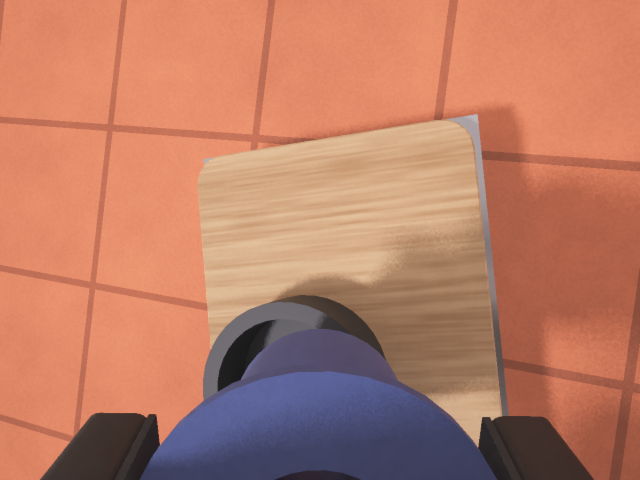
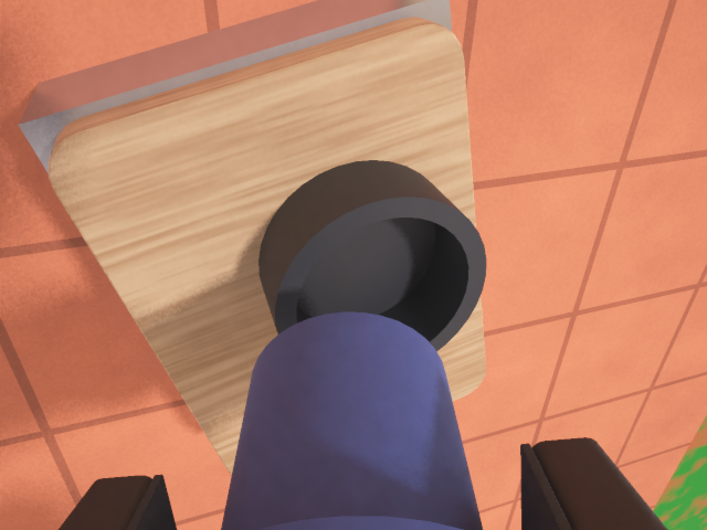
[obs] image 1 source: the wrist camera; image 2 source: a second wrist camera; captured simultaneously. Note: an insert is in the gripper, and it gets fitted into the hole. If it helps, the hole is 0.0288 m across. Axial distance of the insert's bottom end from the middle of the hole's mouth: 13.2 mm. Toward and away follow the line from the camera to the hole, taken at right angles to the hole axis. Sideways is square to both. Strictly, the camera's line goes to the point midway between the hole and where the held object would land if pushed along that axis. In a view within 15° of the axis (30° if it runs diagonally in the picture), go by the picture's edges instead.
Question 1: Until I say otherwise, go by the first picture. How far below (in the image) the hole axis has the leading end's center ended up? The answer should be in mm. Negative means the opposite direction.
-2.2
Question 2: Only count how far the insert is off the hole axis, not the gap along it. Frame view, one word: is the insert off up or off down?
up
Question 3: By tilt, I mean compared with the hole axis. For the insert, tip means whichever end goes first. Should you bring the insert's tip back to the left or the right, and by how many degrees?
The right, 17°
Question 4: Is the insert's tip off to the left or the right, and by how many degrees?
The left, 17°
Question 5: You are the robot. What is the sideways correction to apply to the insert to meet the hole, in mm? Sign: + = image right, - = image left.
-10.8 mm
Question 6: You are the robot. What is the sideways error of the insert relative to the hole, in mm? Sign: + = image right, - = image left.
+10.8 mm
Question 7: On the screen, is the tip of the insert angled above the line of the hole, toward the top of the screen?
Yes
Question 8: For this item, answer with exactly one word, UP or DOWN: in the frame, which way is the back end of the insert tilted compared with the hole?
DOWN
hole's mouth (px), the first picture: (285, 395)
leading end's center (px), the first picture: (319, 412)
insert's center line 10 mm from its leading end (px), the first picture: (319, 443)
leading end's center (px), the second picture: (348, 390)
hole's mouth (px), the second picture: (386, 298)
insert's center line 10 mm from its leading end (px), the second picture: (350, 450)
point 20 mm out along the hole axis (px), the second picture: (443, 390)
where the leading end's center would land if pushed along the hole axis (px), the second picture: (322, 329)
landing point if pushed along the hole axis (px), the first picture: (340, 388)
